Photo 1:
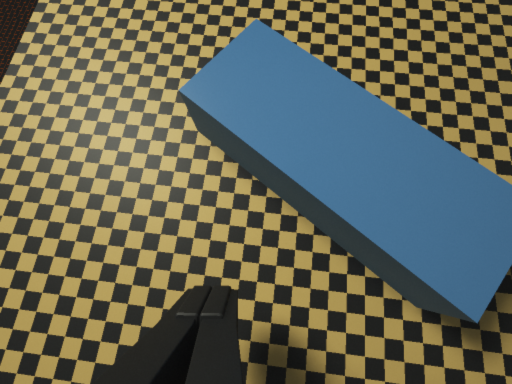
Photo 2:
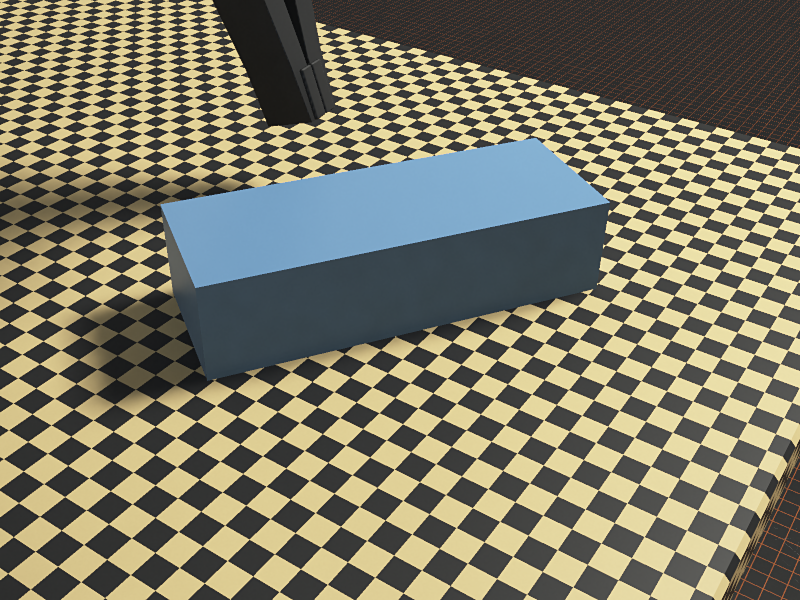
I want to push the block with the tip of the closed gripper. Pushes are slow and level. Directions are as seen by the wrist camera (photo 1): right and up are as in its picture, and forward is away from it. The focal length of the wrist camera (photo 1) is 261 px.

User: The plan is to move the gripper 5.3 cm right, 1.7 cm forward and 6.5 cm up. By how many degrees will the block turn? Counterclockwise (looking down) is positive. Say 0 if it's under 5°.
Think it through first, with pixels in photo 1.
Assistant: The push goes from (212, 319) to (337, 155).
In photo 1, it goes mostly up.
The center of mass is at (335, 160). Projected to the push's height, it's at (343, 148).
The push's line passes through the center of mass.
Pushing up, through the center of mass, slides it with almost no turn.
Answer: 0
